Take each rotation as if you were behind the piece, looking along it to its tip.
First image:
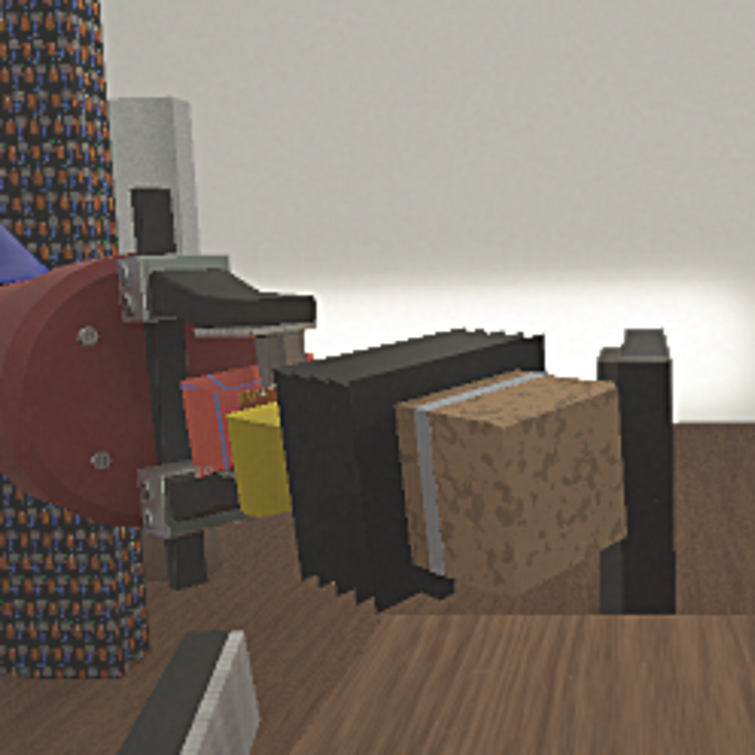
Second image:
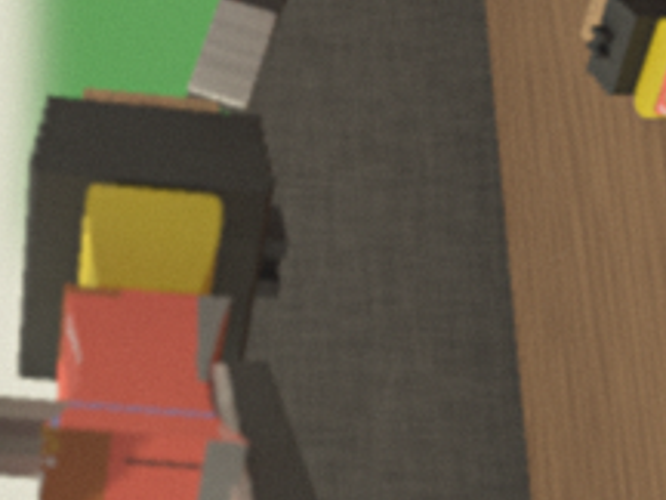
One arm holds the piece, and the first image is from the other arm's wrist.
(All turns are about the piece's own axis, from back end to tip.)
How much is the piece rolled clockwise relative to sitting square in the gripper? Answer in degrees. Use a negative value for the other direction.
5
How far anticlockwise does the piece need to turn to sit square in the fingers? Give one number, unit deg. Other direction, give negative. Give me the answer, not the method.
5
